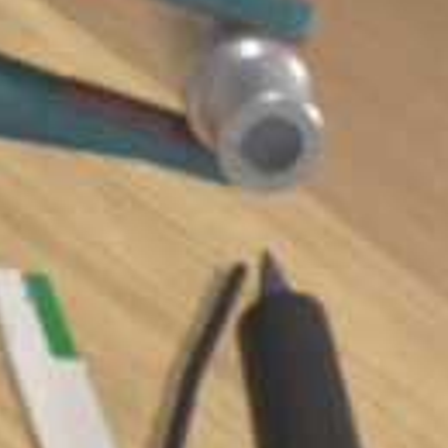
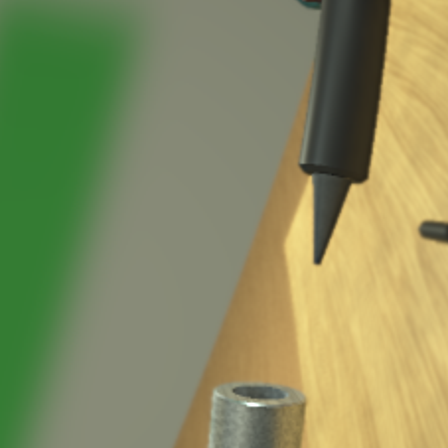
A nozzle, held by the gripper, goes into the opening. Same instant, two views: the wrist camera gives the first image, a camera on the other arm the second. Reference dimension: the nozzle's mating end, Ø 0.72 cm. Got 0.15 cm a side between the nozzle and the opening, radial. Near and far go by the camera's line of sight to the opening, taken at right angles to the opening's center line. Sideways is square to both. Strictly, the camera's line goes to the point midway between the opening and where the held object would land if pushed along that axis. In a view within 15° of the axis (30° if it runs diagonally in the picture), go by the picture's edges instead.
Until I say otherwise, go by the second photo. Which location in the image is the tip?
(316,265)
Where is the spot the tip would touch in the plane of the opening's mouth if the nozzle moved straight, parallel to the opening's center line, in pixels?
(305,396)
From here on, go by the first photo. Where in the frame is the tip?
(265,253)
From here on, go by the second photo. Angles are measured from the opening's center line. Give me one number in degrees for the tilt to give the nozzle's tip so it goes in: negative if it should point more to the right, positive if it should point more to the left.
-8°
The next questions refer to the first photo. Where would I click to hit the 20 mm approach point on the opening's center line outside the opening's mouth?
(299,202)
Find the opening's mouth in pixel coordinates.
(272,146)
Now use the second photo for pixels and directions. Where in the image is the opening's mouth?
(260,392)
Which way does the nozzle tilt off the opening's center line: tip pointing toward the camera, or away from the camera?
Toward
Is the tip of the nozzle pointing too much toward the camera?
Yes
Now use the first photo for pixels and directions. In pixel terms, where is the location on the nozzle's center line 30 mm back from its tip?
(297,398)
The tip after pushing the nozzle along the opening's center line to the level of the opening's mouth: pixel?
(237,184)
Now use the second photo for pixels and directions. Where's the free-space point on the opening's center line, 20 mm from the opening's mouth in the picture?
(268,279)
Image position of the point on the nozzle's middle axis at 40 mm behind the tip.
(352,41)
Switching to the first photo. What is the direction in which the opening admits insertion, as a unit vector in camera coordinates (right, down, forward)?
[0.02, -0.41, 0.91]
